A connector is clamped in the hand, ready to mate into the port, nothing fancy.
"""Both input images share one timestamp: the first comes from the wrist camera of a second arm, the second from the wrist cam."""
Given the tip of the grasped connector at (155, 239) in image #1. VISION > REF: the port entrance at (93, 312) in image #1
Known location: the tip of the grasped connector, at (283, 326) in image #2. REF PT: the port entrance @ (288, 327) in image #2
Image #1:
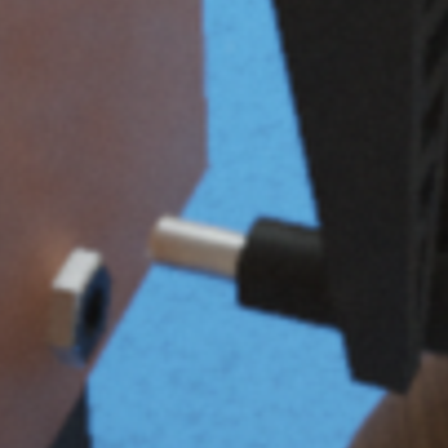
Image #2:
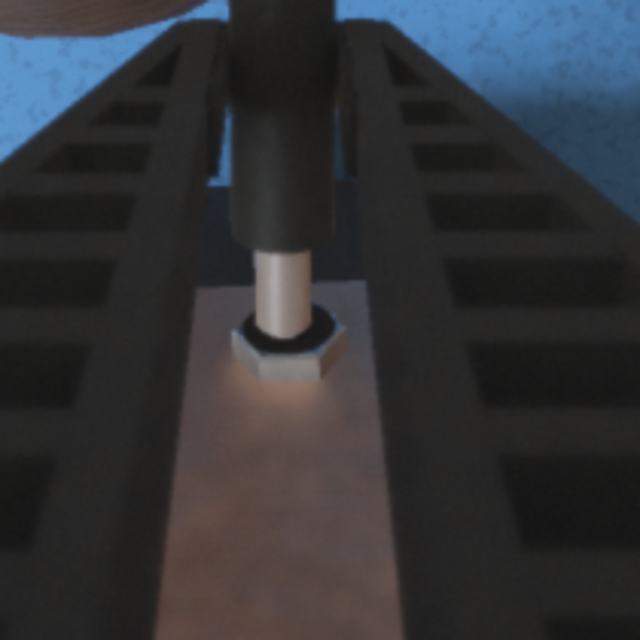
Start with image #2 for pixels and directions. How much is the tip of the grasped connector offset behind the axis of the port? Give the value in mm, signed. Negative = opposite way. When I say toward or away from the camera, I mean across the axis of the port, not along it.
-11.8
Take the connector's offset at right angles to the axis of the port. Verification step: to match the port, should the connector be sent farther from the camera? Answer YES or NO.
YES
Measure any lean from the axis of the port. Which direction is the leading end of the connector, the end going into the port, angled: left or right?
left
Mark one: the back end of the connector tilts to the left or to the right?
right
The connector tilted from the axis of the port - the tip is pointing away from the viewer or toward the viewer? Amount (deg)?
0.0 deg
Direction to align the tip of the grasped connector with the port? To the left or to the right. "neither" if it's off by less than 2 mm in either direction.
neither
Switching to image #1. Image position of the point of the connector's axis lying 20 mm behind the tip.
(332, 280)
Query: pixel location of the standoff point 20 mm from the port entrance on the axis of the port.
(266, 347)
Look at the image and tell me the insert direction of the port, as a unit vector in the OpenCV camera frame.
[-0.94, -0.16, 0.30]
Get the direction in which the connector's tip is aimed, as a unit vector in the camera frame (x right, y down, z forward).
[-0.92, -0.19, 0.34]
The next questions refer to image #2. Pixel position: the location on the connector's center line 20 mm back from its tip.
(282, 143)
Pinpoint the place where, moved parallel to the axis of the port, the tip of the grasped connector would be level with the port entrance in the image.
(287, 393)
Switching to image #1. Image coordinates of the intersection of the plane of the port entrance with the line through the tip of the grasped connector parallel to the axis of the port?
(87, 226)
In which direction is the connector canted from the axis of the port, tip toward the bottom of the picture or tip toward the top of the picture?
Up
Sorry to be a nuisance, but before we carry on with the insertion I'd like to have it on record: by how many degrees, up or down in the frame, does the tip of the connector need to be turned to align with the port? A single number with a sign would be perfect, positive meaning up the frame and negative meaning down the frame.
-2.0°
